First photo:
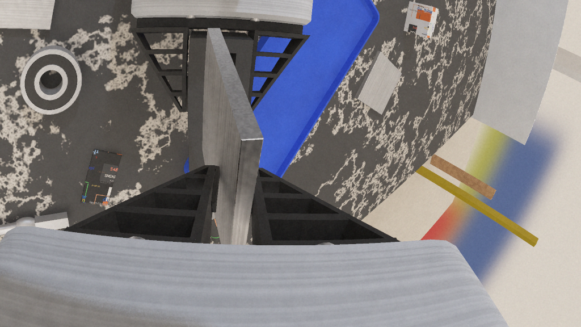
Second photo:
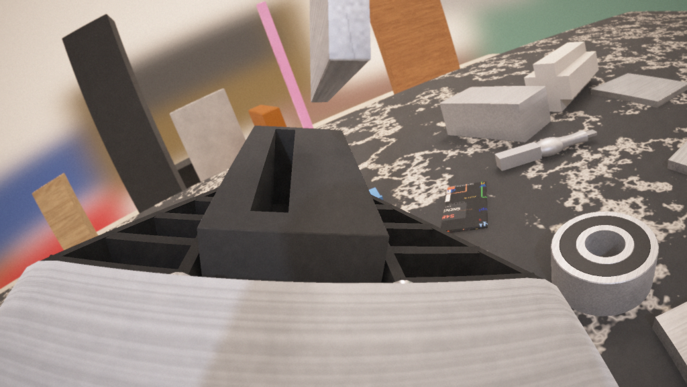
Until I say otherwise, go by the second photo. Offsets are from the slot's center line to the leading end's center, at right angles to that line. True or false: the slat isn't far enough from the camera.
True
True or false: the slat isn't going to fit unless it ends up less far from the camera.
False
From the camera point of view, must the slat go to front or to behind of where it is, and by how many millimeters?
To behind, 17.7 mm
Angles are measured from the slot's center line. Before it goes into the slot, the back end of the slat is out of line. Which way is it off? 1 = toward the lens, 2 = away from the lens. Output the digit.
2
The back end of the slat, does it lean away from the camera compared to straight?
Yes
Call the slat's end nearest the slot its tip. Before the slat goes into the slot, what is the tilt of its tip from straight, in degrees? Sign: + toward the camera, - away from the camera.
+13.0°
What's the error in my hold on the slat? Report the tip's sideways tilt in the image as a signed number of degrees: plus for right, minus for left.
5.3°
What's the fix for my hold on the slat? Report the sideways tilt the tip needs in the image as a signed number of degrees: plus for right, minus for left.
-5.3°
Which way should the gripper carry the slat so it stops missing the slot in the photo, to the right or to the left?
It should carry it to the left.
